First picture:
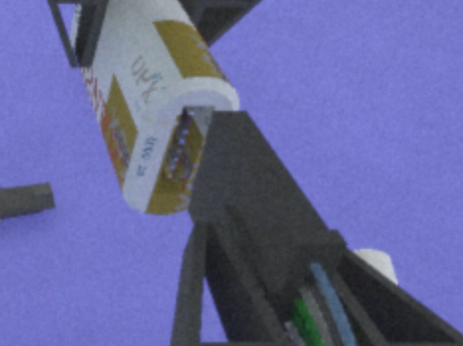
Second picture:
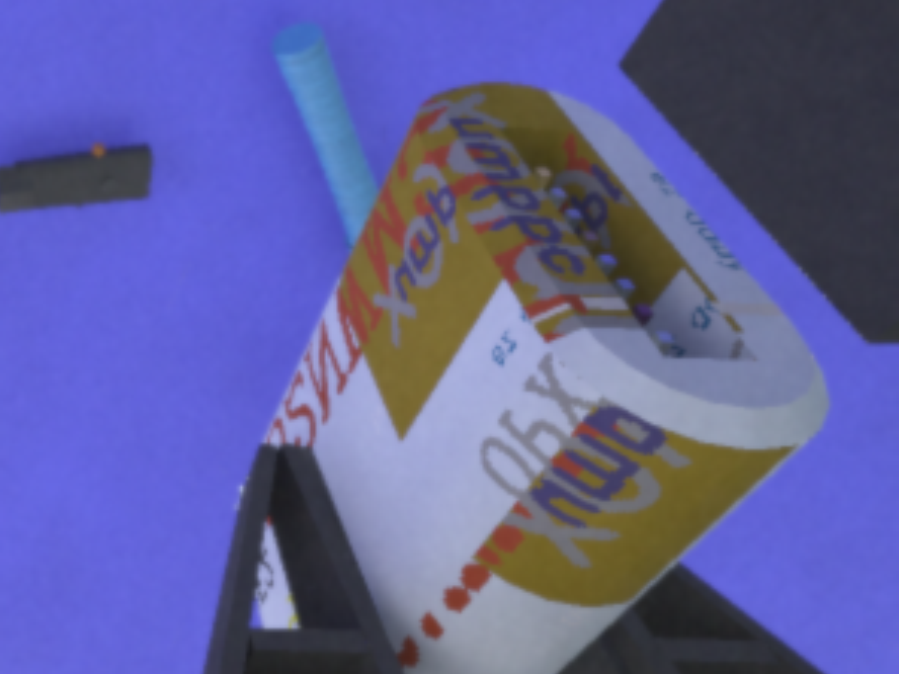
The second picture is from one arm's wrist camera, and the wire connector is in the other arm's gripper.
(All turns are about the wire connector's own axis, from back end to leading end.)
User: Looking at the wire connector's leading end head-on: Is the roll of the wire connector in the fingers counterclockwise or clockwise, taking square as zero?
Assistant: Clockwise
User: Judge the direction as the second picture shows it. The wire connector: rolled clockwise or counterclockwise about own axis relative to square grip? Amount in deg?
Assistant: Counterclockwise, 3°
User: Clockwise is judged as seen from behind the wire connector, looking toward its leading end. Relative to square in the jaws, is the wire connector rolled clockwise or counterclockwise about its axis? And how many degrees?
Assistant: Counterclockwise, 3°
